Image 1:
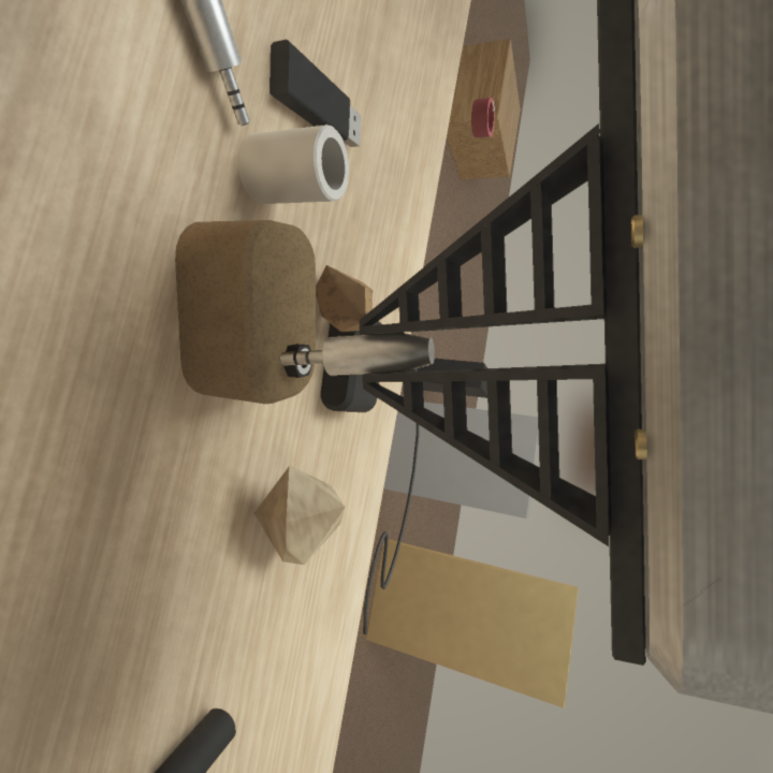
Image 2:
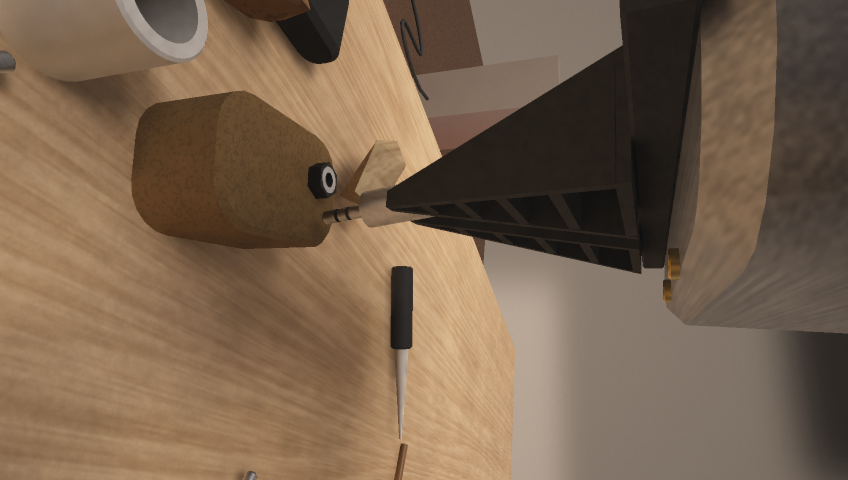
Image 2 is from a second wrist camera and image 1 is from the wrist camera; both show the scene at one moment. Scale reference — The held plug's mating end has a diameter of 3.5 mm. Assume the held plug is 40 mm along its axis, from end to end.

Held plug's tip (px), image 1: [282, 358]
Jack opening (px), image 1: [304, 361]
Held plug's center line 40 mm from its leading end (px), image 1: [430, 350]
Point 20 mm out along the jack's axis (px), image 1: [367, 368]
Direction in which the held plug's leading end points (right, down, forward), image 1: [-0.95, 0.03, 0.31]
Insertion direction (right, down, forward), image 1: [-0.92, -0.11, 0.38]
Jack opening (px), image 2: [329, 180]
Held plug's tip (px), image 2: [324, 218]
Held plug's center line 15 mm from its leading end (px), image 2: [372, 208]
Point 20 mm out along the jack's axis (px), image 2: [396, 174]
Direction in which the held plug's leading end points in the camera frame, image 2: [-0.90, 0.14, 0.40]
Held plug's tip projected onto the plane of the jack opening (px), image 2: [323, 218]
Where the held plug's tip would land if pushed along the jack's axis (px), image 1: [281, 358]

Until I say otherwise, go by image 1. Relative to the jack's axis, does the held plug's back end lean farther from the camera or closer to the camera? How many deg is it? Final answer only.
Farther, 4 degrees

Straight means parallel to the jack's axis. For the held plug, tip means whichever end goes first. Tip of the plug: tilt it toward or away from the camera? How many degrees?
Away, 4°

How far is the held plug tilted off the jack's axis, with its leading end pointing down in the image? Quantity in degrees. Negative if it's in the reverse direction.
+8

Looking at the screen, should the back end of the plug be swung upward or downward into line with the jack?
downward

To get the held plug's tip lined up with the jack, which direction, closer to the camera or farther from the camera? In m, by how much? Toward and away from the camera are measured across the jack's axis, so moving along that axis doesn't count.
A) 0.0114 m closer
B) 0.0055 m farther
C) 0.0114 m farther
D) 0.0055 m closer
C
